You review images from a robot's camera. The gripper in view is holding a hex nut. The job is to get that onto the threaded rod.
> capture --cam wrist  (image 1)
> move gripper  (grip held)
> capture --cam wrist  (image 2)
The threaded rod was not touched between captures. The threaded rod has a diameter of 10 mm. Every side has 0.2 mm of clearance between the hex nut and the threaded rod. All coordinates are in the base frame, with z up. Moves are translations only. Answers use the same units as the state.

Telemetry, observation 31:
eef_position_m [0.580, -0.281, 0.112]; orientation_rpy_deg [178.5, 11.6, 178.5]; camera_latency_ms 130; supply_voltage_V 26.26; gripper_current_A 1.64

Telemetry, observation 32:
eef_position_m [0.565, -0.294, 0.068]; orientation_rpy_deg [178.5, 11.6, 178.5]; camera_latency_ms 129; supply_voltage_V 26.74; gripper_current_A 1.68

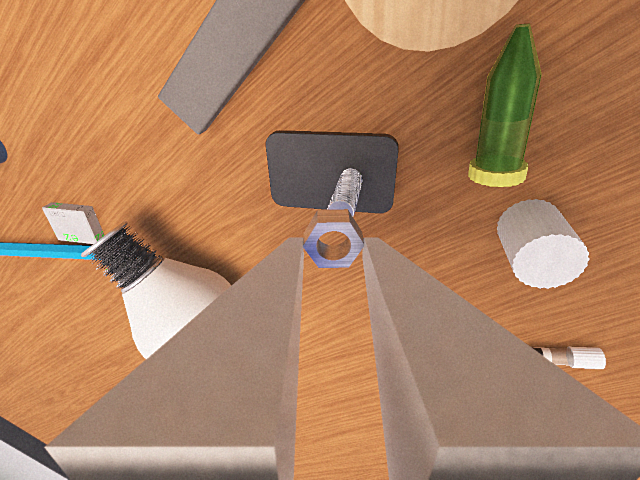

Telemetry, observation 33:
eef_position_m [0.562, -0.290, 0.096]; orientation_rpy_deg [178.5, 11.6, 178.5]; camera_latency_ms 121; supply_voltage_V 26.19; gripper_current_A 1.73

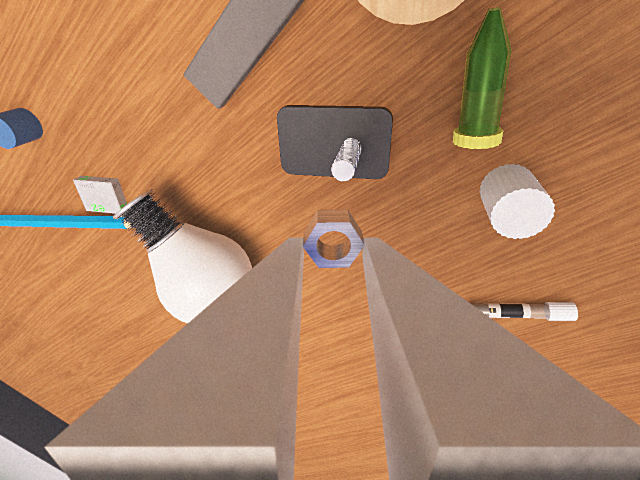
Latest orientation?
[178.5, 11.6, 178.5]

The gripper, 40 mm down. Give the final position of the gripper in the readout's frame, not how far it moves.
[0.562, -0.290, 0.056]

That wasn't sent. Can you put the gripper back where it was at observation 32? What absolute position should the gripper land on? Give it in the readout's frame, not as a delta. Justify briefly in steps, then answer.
Now at [0.562, -0.290, 0.096]
Move by [0.003, -0.004, -0.028]
x: 0.562 + 0.003 = 0.565
y: -0.290 - 0.004 = -0.294
z: 0.096 - 0.028 = 0.068
Final answer: [0.565, -0.294, 0.068]
